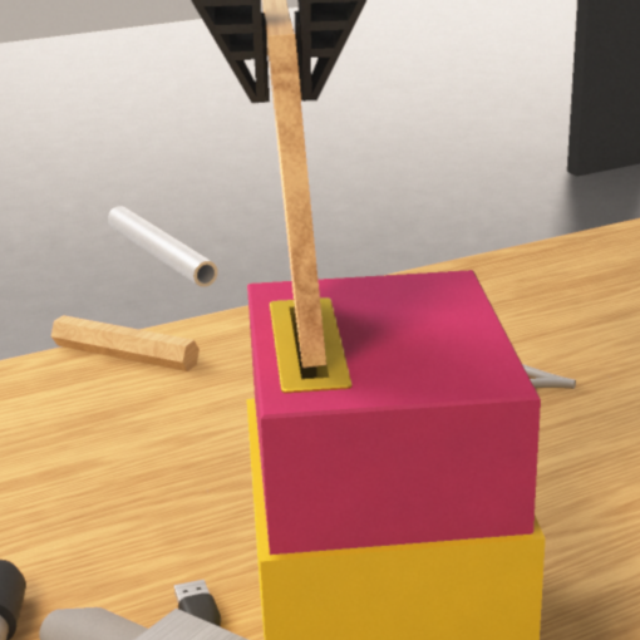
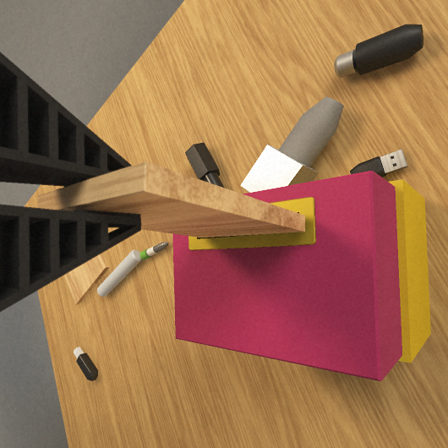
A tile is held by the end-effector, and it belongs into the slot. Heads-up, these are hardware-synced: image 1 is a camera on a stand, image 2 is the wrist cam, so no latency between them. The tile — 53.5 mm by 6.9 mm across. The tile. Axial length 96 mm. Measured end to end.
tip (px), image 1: (309, 329)
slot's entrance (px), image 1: (308, 340)
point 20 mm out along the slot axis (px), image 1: (305, 280)
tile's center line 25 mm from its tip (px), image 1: (301, 254)
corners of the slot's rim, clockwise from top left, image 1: (288, 306), (314, 305), (329, 377), (301, 379)
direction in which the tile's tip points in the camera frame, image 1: [0.07, 0.87, 0.50]
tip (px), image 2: (246, 227)
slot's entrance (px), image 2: (241, 227)
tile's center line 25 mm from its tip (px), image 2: (217, 222)
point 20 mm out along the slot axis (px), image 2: (219, 225)
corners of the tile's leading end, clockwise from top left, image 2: (201, 225), (305, 215), (305, 231), (201, 237)
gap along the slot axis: 0.002 m
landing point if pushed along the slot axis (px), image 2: (248, 228)
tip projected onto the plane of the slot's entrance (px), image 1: (309, 335)
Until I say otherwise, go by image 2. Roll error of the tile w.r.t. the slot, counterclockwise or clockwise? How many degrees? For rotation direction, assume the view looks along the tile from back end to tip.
clockwise, 1.1°
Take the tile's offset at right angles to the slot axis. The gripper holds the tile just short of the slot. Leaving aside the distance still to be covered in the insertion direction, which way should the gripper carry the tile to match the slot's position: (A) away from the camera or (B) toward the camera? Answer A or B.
A
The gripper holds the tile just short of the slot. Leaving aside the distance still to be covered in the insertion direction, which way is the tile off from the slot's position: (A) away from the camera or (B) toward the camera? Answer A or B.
B
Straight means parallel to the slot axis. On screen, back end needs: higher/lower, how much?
Lower, 3.0°
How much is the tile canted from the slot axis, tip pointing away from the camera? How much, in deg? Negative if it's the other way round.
-0.6
